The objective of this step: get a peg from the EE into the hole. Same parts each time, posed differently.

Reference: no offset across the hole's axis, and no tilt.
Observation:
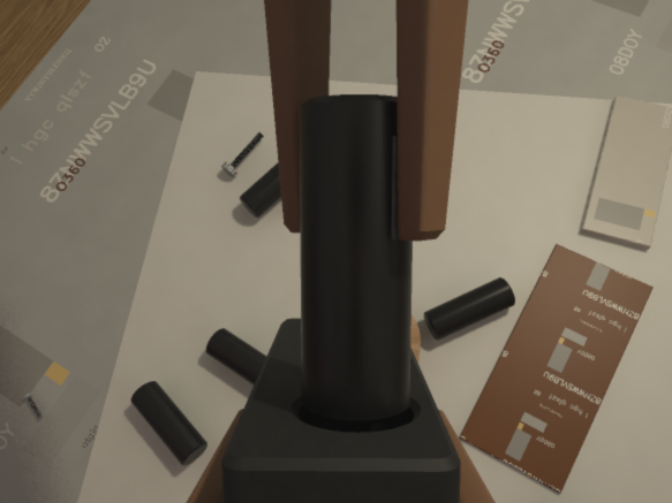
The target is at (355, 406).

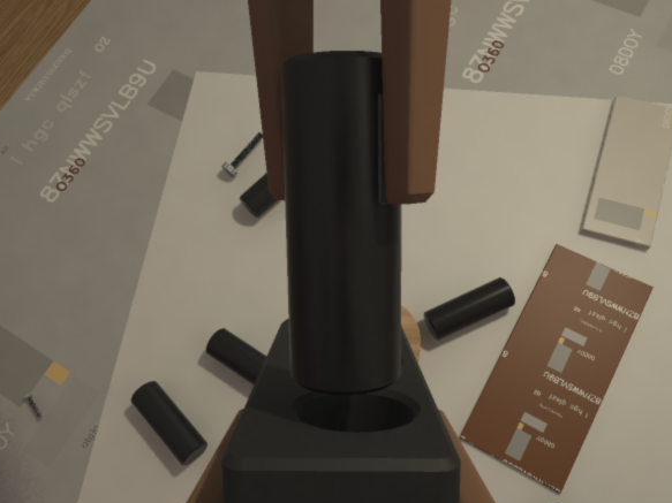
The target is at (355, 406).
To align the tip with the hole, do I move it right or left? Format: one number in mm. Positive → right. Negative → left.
1.8

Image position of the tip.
(345, 377)

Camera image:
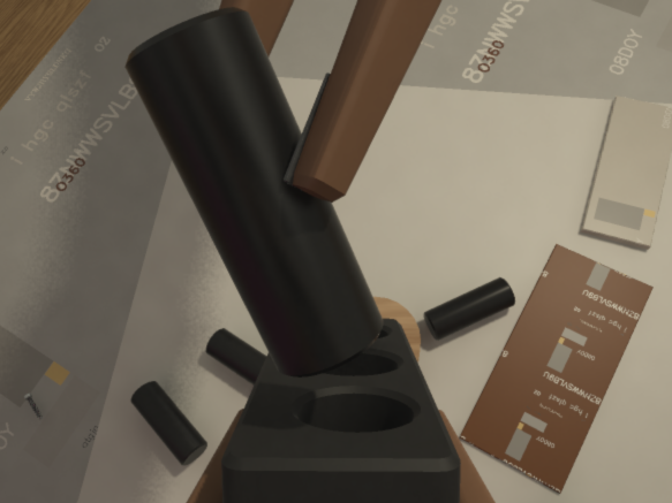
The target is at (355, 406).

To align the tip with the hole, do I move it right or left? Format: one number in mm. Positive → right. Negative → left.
4.2

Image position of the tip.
(331, 347)

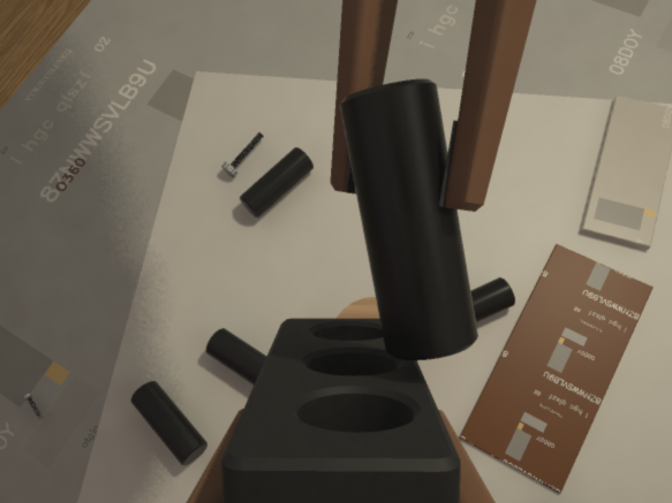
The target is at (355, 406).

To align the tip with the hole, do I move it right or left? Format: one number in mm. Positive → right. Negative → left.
-14.7

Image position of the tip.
(432, 346)

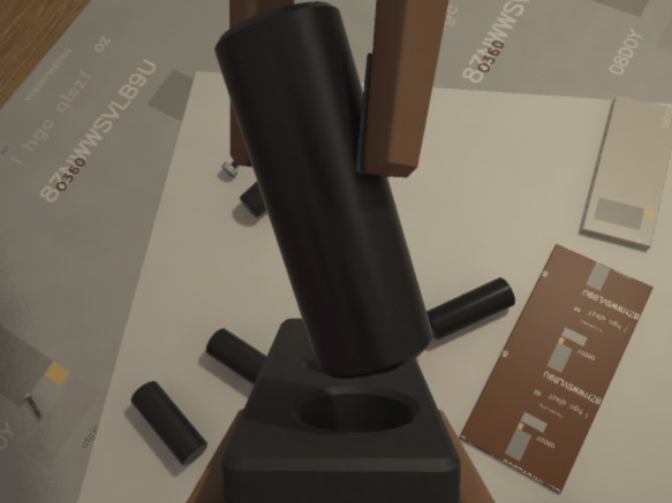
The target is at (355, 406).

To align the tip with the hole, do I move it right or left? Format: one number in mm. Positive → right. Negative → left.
-3.6

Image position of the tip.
(376, 355)

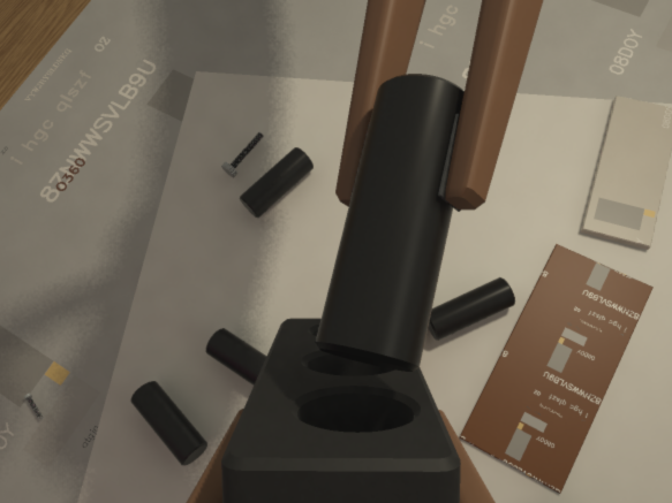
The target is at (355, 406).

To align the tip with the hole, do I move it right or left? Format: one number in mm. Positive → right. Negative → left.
-1.8

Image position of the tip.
(365, 360)

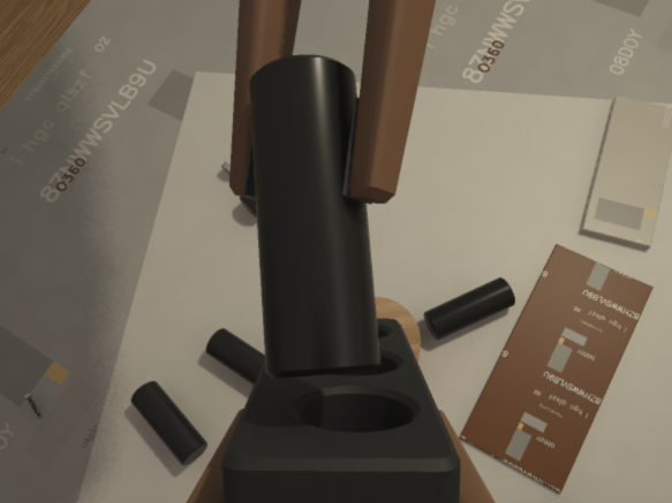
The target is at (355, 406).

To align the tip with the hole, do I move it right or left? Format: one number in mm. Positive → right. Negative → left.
5.5

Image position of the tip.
(323, 374)

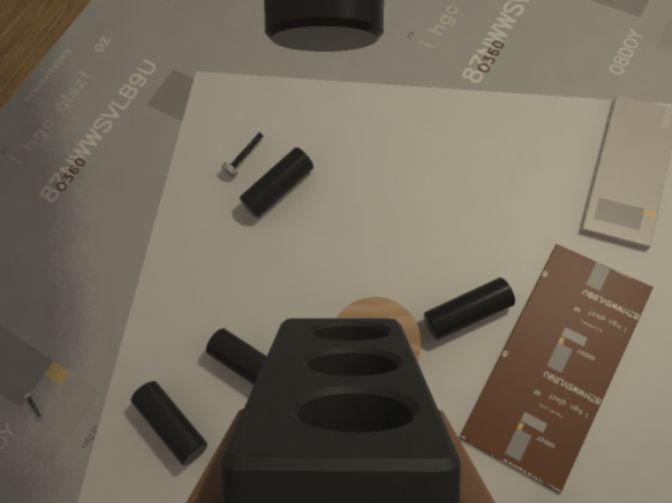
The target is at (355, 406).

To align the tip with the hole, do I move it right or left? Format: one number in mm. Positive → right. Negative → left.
5.4

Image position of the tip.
(324, 40)
